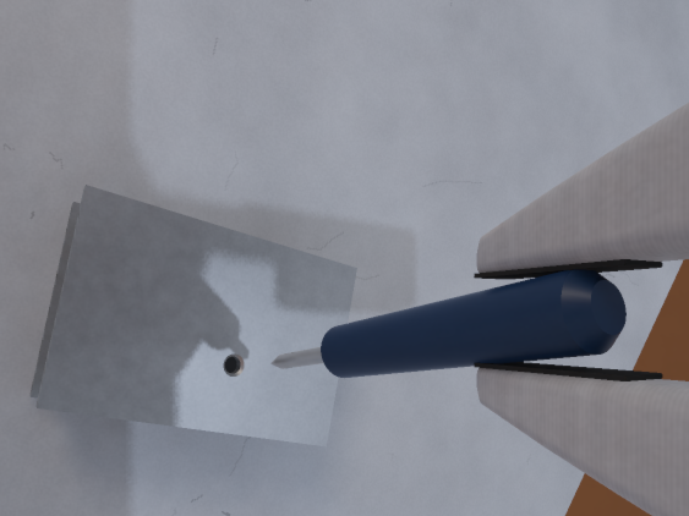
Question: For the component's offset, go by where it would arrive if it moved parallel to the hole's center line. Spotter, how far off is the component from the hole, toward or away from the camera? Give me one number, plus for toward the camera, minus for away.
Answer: -5.7 mm

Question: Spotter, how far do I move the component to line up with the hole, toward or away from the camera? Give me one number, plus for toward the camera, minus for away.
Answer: +5.7 mm

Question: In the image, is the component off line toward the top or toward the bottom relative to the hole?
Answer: Toward the top

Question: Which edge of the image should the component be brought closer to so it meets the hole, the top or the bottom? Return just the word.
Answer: bottom

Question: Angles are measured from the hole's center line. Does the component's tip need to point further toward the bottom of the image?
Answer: No
